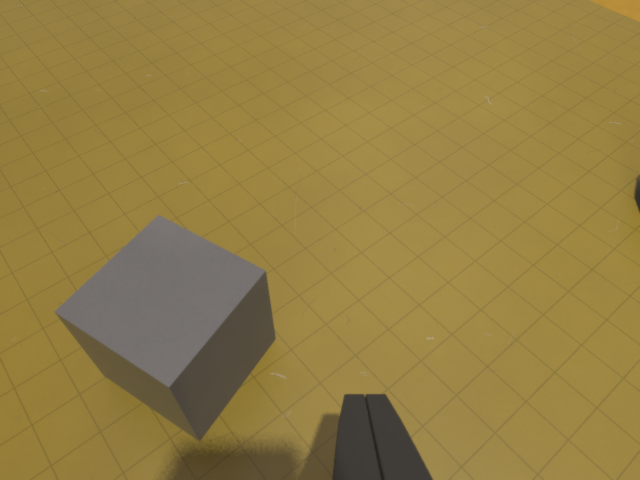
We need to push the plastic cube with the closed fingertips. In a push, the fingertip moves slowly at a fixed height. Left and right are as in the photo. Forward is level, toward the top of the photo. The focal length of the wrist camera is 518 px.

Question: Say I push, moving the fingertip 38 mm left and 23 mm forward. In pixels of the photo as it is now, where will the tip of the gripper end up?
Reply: (207, 333)

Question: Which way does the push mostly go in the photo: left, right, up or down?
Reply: left

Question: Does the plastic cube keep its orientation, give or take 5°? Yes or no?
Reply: Yes
